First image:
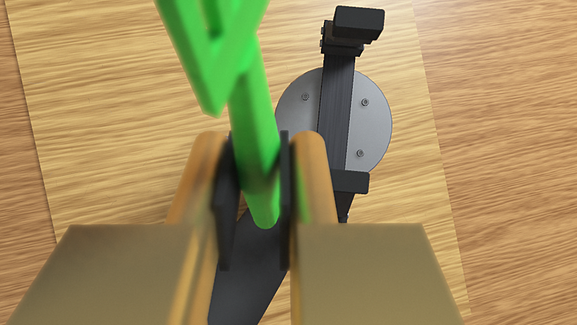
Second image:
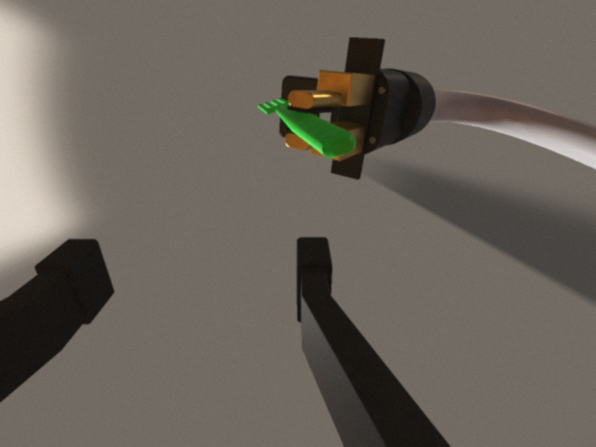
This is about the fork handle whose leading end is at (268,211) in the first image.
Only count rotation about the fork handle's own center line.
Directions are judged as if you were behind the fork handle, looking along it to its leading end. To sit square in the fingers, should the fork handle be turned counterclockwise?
yes

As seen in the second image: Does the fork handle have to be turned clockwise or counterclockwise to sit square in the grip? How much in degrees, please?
clockwise, 20°

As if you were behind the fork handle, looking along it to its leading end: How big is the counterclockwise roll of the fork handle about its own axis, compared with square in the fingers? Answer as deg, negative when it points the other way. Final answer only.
-20

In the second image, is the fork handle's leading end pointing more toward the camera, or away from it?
toward
